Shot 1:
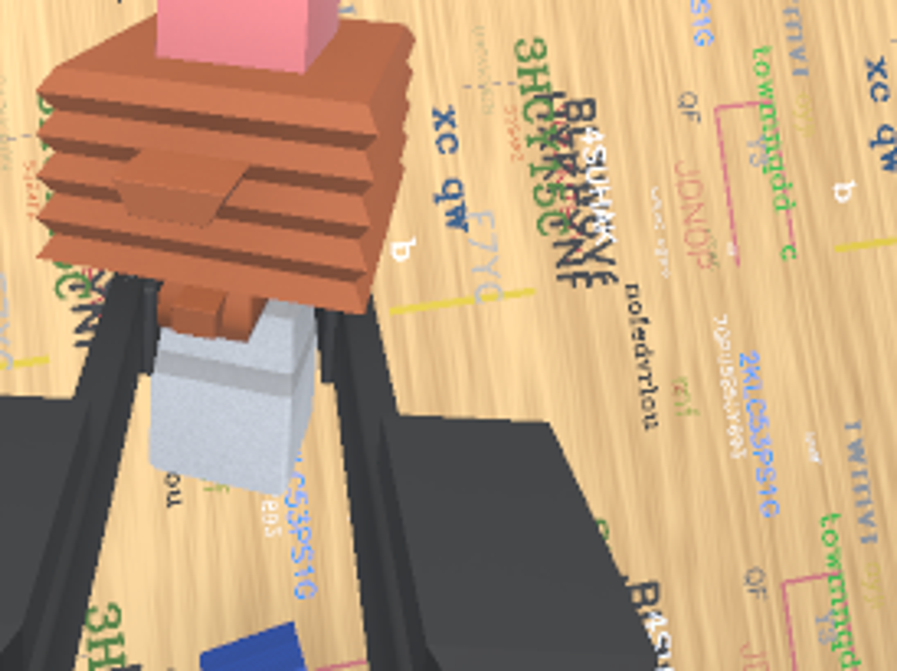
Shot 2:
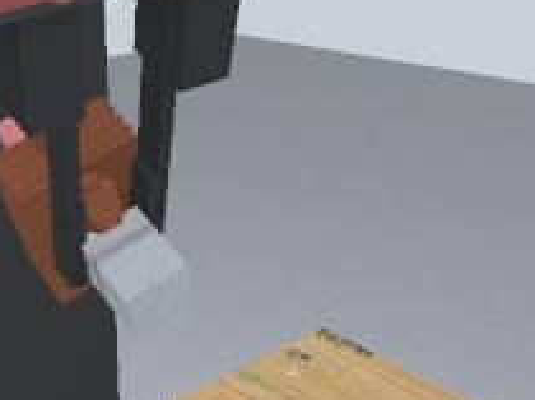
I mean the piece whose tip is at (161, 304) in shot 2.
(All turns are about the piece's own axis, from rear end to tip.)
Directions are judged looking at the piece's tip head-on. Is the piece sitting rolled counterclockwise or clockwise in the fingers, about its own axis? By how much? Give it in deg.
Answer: counterclockwise, 13.9°
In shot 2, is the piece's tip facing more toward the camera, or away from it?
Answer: toward
